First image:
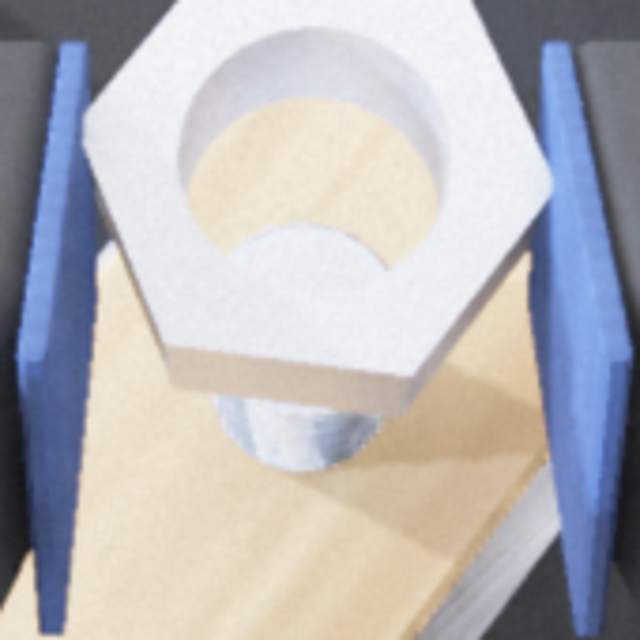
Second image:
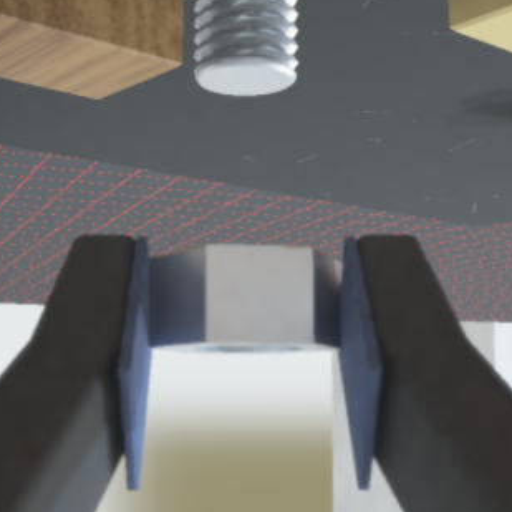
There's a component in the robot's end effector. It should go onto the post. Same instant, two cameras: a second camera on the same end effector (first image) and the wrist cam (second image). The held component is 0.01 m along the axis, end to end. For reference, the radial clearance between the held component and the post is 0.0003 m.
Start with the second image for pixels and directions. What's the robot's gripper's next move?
It's lined up and straight, so guide it straight on.
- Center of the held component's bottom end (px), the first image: [311, 217]
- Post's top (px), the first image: [306, 316]
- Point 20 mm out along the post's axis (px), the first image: [311, 220]
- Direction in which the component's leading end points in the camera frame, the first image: [0.00, 0.29, 0.96]
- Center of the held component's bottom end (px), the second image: [246, 258]
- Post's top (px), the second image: [245, 81]
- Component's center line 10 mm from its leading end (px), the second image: [246, 347]
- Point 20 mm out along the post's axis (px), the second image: [246, 253]
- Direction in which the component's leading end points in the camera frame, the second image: [0.00, -0.99, 0.12]
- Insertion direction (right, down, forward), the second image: [0.00, -0.99, 0.11]
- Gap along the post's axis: 20.6 mm
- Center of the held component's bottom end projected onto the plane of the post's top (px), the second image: [245, 81]
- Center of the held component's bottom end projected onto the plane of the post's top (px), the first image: [306, 316]
